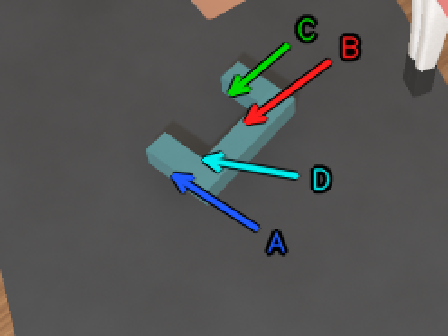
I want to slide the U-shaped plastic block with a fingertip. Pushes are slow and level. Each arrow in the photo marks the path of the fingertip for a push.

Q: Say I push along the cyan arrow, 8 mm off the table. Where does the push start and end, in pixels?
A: From (296, 175) to (205, 159)

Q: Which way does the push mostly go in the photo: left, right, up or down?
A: left

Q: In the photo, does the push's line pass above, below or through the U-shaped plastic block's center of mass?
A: Below it

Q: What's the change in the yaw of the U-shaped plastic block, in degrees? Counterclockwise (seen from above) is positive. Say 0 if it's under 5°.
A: -27
